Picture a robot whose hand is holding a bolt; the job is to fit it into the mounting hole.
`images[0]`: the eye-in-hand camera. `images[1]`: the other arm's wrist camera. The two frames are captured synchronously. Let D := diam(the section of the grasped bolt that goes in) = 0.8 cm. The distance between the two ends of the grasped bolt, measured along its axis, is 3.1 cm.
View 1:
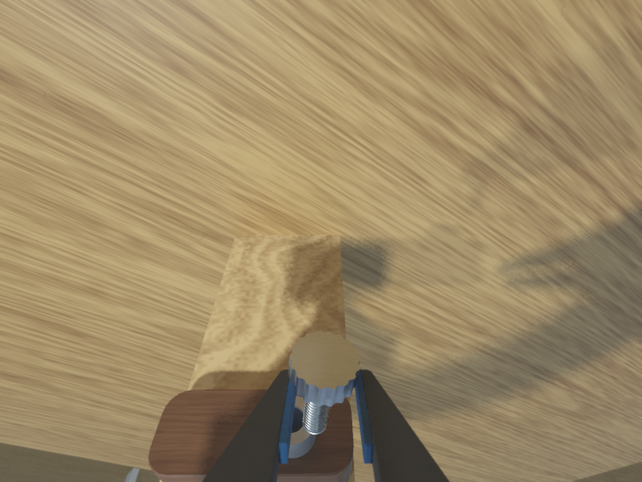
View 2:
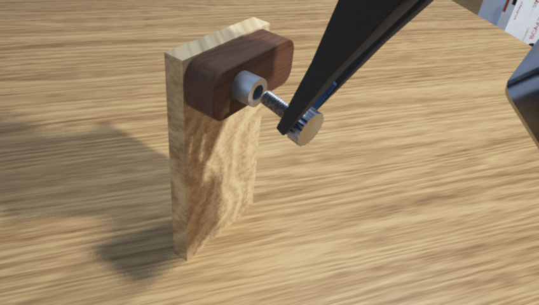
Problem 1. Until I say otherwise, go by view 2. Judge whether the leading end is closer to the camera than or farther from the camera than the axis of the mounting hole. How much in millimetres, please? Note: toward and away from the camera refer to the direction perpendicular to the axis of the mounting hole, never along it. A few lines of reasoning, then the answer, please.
View 2: leading end at (265, 96), mounting hole at (257, 92)
View 1: leading end at (314, 422), mounting hole at (291, 419)
Let g be the gap along the axis, d the offset away from view 2's camera, and s the offset downward in view 2
s ≈ 0.2 mm
In view 2 it looks 4.1 mm out along the axis: 0.87 g + 0.5 d = 4.1
In view 1 it looks 6.9 mm across the axis (right is positive): -0.68 d + 0.74 s = 6.9
Solving: g = 10.4 mm, d = -9.9 mm
Answer: closer, 9.9 mm

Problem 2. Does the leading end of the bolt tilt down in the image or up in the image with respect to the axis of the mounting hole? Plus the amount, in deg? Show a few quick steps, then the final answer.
Leading end at (265, 96)
30 mm back along its center line: (309, 128)
If it were straight, that would be at (314, 119)
The difference has a component of 10.9 px down in the image
At about 2.09 px/mm, that's 10.9 / 2.09 = 5.2 mm
Its back end leans asin(5.2 / 30) = 10° that way, so its leading end points up in the image
Answer: up, 10 degrees
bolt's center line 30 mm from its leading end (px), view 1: (324, 360)
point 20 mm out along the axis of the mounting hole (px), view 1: (287, 391)
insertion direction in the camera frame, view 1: [0.00, 0.77, 0.64]
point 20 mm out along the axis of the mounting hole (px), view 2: (288, 106)
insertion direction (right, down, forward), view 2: [-0.80, -0.42, 0.43]
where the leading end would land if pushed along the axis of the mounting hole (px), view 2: (248, 89)
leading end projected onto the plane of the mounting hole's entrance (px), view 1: (315, 436)
